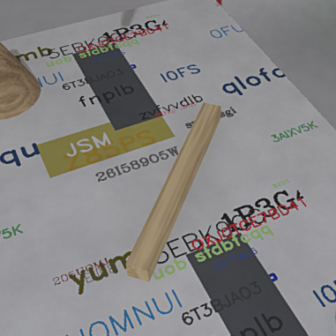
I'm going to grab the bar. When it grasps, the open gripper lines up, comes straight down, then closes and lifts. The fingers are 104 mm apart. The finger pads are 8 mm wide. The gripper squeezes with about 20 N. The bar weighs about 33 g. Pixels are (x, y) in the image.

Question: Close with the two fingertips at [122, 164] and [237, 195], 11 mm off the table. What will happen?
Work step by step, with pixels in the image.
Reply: Way in: clear.
The fingers overlap it by 6 mm from their tips.
Width at the pads: 16 mm
Once gripped, the pads press on it head-on.
Weight: about 33 g
Center of mass: [179, 181], 0 mm horizontally from the middle of where it's gripped
The pads can hold that.
Answer: It's held firmly, and lifts cleanly.
